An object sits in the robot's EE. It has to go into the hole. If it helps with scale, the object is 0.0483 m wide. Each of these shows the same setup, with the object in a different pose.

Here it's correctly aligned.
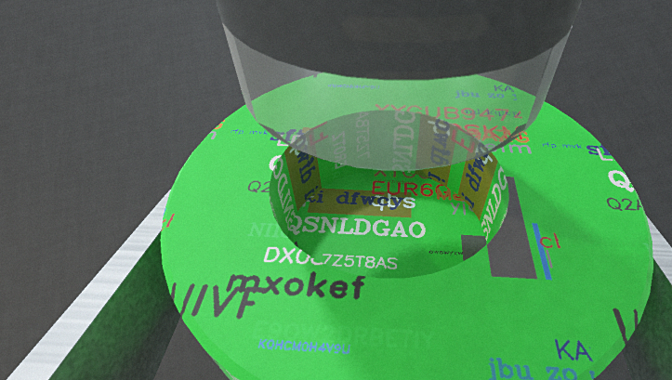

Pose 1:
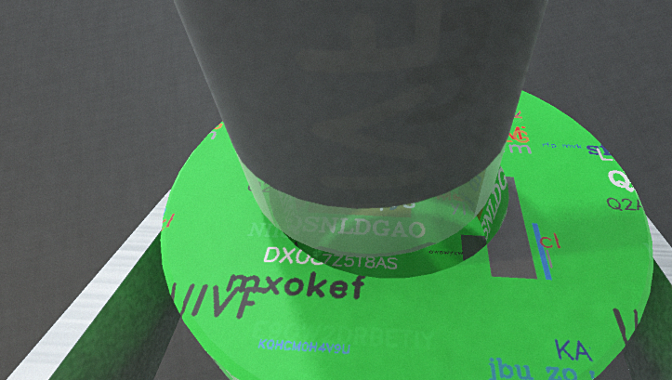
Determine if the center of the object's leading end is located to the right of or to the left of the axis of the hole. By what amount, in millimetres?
3.3 mm left
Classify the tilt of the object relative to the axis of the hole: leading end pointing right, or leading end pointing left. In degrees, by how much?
2 deg right
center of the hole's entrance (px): [388, 177]
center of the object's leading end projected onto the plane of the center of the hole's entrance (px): [373, 177]
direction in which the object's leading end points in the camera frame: [0.03, 0.62, 0.78]

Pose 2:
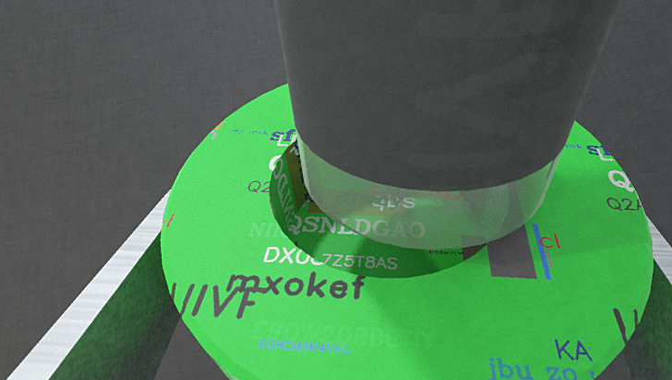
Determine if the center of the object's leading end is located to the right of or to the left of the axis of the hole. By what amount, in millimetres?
6.8 mm right
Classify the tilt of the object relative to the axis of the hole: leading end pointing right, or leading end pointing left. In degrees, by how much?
1 deg right
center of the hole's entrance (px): [388, 177]
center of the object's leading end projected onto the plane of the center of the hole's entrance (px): [420, 177]
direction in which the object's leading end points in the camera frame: [0.00, 0.71, 0.70]

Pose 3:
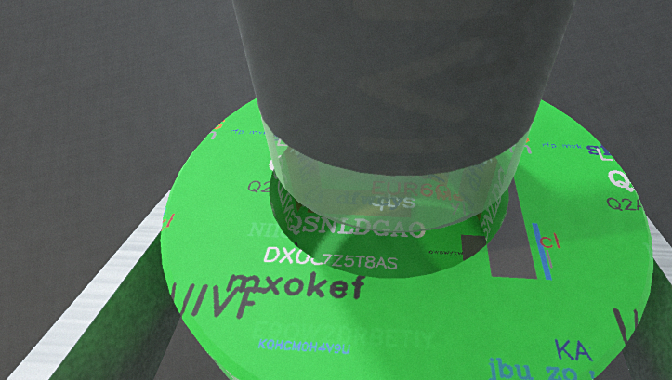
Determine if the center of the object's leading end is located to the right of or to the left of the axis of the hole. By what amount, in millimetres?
0.7 mm right
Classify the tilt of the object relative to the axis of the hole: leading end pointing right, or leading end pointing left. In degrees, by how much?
0 deg
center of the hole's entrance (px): [388, 177]
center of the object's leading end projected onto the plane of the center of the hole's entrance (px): [392, 169]
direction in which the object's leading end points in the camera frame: [-0.01, 0.66, 0.75]

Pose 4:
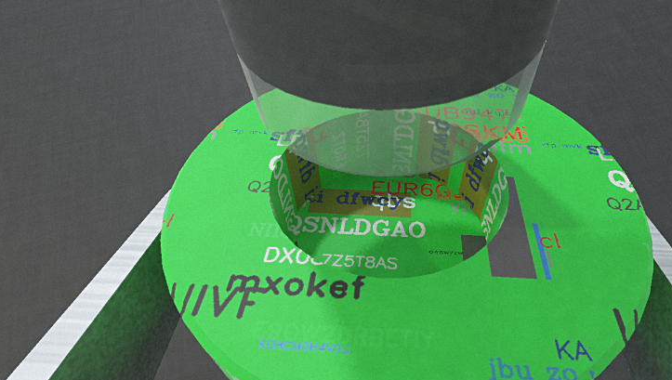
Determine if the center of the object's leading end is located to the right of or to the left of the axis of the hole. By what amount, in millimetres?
0.5 mm left
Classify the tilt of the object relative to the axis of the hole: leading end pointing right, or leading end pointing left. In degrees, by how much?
2 deg right
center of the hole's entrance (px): [388, 177]
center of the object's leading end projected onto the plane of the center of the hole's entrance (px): [387, 160]
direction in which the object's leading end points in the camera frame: [0.04, 0.57, 0.82]

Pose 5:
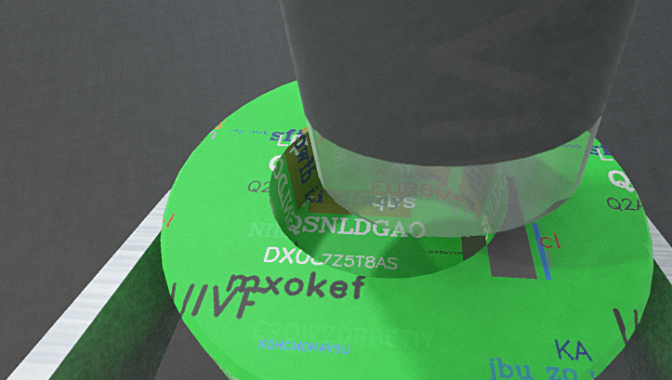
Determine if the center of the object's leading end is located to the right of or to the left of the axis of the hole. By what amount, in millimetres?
10.6 mm right
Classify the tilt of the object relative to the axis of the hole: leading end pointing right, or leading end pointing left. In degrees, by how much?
6 deg right
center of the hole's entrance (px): [388, 177]
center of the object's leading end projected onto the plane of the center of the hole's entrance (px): [438, 186]
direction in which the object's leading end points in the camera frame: [0.08, 0.74, 0.66]

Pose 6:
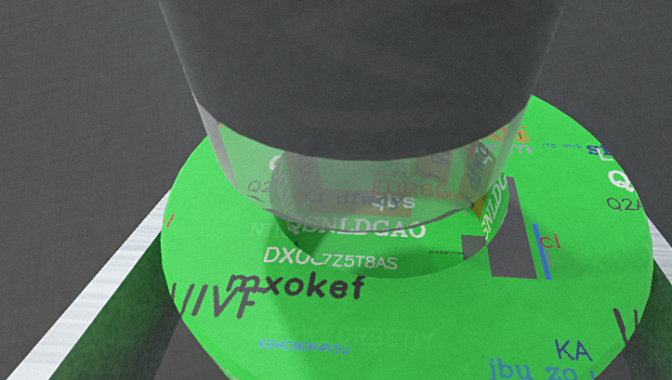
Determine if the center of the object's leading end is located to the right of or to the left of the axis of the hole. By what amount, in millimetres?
4.7 mm left
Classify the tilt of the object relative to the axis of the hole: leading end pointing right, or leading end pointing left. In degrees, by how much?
1 deg left
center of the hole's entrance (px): [388, 177]
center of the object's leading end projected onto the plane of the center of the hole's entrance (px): [365, 195]
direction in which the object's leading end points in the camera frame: [-0.03, 0.65, 0.76]

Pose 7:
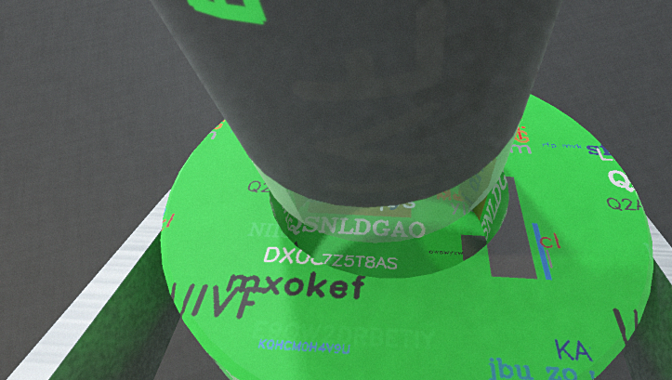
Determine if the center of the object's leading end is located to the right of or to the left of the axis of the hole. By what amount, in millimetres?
1.6 mm left
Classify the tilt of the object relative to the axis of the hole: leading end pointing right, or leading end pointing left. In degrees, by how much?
5 deg right
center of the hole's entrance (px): [388, 177]
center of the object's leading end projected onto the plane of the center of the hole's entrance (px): [381, 169]
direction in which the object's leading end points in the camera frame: [0.09, 0.45, 0.89]
